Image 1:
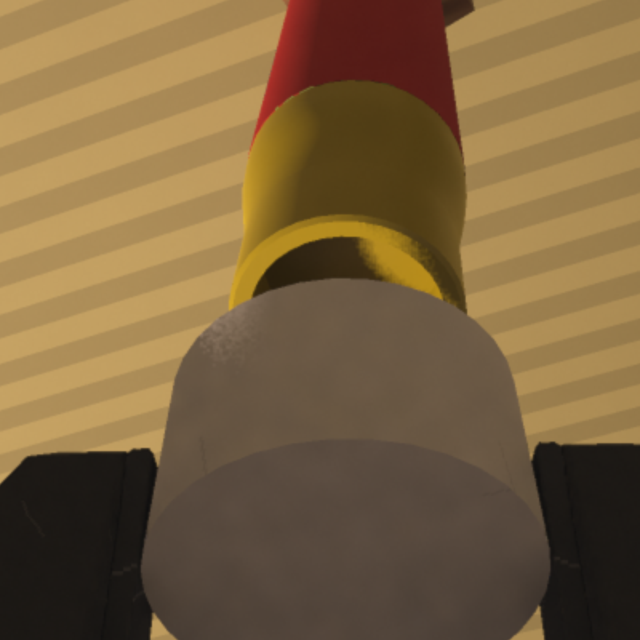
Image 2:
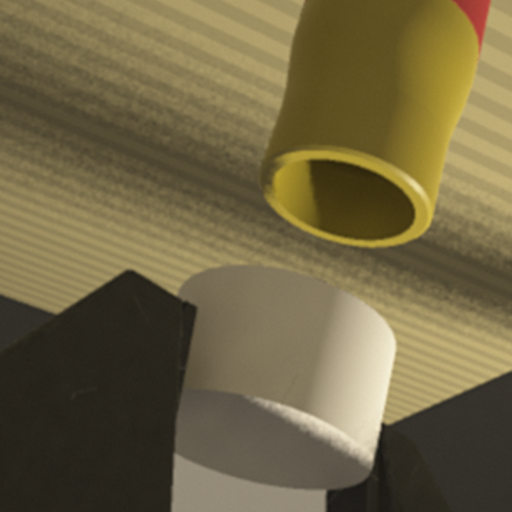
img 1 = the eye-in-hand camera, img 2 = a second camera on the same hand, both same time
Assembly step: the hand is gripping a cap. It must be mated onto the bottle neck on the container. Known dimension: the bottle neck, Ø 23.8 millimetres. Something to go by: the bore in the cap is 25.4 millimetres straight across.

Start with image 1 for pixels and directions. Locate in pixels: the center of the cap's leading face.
(344, 409)
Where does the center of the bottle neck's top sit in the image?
(347, 319)
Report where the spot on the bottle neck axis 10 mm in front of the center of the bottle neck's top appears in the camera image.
(343, 386)
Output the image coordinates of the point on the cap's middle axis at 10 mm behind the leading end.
(345, 510)
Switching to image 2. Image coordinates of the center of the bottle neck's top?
(343, 202)
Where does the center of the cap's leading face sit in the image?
(286, 325)
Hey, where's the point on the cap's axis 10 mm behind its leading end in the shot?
(265, 398)
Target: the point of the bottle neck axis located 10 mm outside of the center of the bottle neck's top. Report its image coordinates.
(325, 267)
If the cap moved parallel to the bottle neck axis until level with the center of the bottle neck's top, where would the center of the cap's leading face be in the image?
(321, 208)
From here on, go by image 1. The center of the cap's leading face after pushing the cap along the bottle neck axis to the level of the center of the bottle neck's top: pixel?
(351, 285)
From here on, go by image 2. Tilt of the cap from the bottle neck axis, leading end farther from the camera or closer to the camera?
farther
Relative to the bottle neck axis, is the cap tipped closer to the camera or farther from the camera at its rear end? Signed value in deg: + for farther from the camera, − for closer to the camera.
-5.4
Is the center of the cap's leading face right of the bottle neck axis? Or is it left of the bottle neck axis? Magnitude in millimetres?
2.7 mm left
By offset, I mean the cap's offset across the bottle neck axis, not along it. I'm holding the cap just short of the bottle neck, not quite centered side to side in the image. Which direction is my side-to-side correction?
Rightward.
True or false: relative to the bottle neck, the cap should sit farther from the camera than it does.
False
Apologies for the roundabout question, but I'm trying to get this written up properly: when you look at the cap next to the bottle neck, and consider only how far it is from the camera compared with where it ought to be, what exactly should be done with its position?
Move it closer to the camera
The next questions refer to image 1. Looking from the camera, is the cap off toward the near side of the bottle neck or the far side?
Near side
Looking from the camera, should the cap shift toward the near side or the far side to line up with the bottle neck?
Far side
